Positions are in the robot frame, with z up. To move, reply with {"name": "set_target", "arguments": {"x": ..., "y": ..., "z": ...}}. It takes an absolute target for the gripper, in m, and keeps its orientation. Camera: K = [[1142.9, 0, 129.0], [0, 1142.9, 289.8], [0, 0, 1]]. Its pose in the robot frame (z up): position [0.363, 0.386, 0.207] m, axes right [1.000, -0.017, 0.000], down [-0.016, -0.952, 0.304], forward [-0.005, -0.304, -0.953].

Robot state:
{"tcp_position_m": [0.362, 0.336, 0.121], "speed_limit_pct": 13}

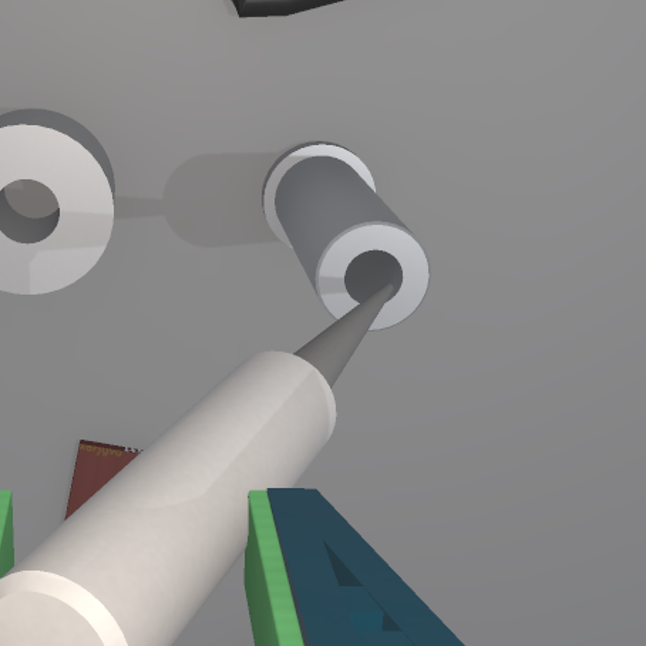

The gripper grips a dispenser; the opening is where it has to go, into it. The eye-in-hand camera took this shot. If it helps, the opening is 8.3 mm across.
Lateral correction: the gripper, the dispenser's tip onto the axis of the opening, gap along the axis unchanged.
{"name": "set_target", "arguments": {"x": 0.360, "y": 0.337, "z": 0.121}}
